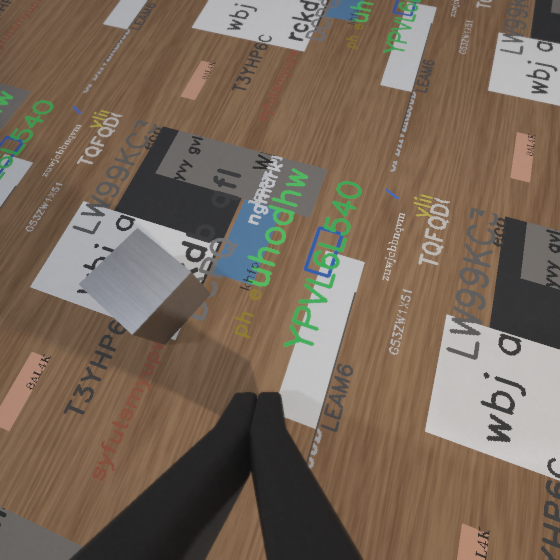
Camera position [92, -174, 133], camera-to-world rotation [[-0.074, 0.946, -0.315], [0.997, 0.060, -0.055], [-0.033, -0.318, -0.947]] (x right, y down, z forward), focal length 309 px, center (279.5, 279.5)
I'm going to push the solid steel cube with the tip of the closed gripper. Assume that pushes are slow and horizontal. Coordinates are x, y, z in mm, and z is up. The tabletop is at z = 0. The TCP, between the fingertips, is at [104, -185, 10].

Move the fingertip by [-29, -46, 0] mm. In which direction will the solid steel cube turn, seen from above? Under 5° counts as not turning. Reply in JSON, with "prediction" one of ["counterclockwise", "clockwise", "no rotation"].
{"prediction": "clockwise"}
